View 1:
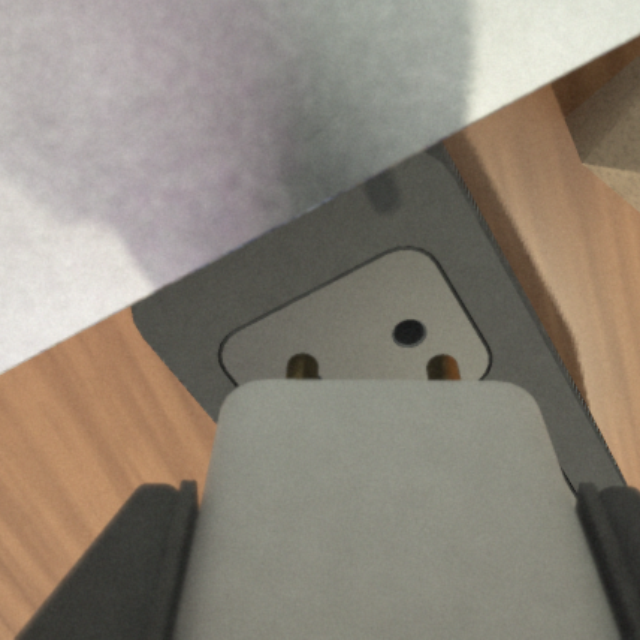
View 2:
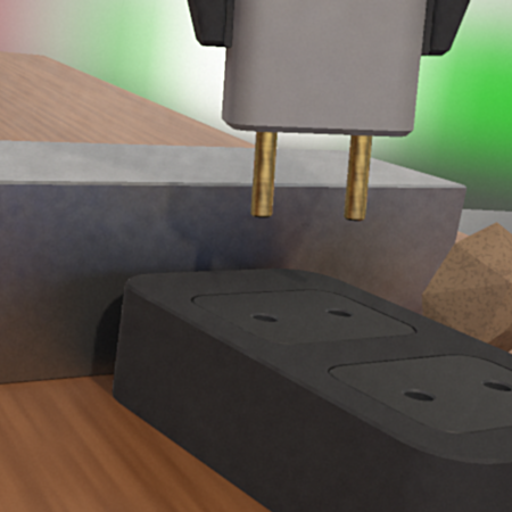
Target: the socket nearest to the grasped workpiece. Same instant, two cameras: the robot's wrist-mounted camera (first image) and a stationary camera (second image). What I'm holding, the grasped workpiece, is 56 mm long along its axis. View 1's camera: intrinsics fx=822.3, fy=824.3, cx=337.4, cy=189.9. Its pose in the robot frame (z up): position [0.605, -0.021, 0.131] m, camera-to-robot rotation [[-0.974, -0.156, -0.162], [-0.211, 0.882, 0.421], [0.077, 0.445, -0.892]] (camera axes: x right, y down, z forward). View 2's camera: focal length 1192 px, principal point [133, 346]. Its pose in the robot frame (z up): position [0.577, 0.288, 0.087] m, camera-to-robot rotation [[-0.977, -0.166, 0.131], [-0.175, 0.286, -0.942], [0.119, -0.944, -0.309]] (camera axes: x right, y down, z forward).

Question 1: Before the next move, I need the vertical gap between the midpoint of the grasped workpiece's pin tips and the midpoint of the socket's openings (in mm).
16.9 mm
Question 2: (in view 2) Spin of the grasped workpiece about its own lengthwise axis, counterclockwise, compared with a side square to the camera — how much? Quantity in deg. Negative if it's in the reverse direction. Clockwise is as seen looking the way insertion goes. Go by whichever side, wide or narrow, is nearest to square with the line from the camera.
10.5
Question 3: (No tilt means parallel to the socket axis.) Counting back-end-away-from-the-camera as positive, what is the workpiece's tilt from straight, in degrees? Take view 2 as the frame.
2.4 degrees
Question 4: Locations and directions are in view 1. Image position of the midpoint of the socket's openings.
[357, 359]
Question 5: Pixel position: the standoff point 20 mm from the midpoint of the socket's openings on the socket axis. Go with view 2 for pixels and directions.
[320, 215]
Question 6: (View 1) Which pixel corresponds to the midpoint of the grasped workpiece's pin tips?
[372, 364]
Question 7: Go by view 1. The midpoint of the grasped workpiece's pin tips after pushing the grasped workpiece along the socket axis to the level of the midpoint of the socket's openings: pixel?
[359, 295]
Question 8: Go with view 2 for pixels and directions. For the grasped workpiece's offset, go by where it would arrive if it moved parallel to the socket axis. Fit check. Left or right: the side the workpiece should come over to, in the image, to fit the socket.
Right
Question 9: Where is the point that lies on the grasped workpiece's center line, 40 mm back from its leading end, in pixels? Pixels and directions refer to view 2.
[323, 13]
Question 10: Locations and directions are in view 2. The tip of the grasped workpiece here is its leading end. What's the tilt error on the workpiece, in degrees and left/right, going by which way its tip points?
5.1° right
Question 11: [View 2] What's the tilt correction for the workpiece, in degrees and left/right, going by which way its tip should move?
5.1° left
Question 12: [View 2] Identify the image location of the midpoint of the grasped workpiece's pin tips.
[307, 218]
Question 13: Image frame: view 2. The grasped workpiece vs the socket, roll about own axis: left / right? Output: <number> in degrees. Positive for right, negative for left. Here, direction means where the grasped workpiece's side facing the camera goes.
-29.8
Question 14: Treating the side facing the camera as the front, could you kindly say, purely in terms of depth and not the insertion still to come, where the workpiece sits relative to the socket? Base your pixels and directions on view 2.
Behind it
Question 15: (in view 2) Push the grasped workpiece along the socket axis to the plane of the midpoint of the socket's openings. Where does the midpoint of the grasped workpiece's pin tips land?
[294, 297]
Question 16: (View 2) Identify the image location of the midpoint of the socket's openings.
[303, 314]
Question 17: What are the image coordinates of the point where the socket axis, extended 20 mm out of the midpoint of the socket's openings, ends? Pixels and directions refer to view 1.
[371, 449]
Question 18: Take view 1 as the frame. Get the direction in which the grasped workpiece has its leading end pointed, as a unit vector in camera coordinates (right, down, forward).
[0.00, -0.39, 0.92]
